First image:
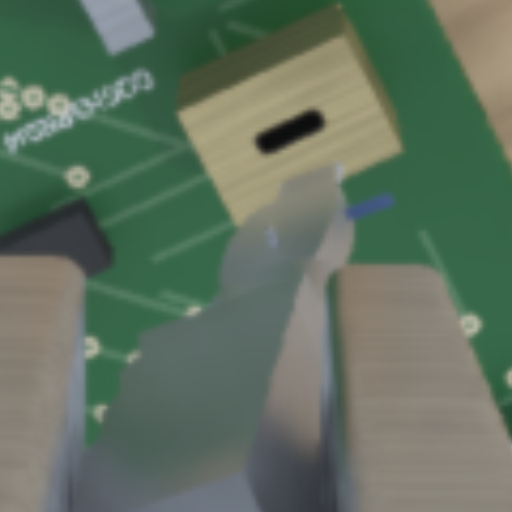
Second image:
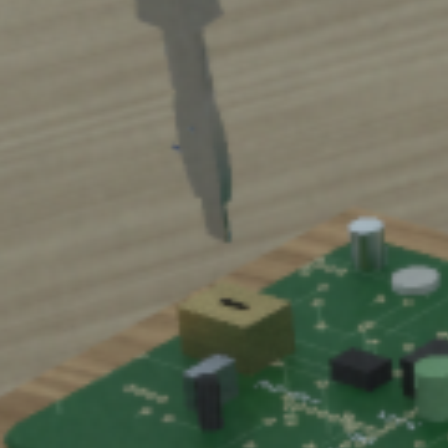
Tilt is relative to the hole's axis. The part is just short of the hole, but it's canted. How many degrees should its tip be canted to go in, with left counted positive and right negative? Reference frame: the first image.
+7°
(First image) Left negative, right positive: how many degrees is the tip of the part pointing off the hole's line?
7°
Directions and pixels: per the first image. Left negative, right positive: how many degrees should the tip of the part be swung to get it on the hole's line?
-7°
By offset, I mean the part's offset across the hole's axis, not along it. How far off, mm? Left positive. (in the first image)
-1.2 mm
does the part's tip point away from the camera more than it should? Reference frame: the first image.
yes
